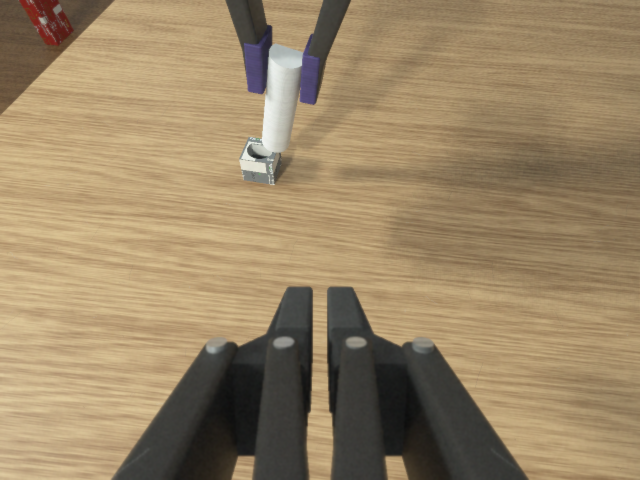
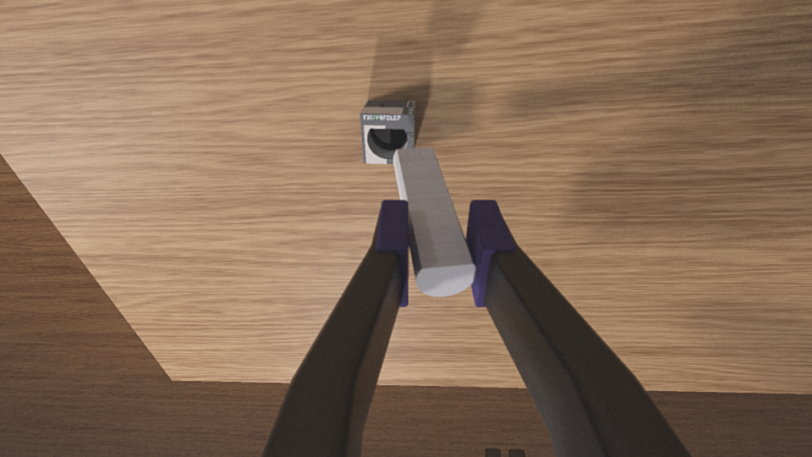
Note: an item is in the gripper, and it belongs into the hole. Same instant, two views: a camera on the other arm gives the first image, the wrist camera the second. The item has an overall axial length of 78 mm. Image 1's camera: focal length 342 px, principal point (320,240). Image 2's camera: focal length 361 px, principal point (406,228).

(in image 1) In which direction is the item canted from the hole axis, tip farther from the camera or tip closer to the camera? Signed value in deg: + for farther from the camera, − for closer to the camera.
11

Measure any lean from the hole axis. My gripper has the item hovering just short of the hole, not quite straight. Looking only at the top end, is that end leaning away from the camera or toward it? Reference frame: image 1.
Toward the camera.

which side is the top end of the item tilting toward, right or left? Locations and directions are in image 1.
right

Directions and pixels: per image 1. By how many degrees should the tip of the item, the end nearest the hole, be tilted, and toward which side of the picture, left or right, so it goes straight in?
8° to the right

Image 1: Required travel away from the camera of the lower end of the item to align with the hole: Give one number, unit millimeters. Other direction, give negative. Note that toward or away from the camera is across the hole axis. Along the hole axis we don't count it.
8.6
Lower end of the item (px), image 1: (275,141)
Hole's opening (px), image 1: (260,149)
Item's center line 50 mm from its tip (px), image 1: (282,92)
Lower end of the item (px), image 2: (414,159)
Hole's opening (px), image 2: (387,140)
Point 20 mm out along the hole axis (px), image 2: (382,155)
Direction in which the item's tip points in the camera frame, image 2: [-0.13, -0.68, 0.72]
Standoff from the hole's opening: 14.7 mm
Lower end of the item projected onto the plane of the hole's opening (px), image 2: (415,147)
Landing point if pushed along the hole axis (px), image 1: (277,155)

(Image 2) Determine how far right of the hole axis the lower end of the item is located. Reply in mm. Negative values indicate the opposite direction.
15.9

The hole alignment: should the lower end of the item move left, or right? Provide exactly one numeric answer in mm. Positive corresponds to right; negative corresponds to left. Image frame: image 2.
-15.9
